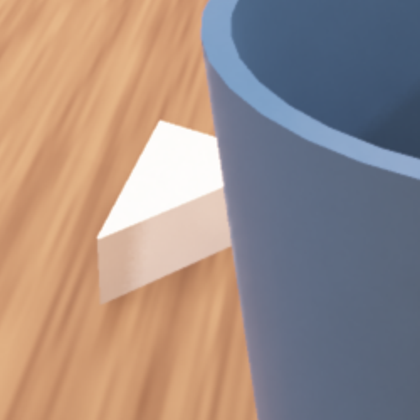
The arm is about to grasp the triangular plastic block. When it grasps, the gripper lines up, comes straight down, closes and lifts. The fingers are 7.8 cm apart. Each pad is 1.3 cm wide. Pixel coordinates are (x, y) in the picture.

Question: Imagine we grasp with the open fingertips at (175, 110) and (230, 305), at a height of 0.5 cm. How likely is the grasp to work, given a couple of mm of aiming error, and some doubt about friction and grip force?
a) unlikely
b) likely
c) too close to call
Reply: c
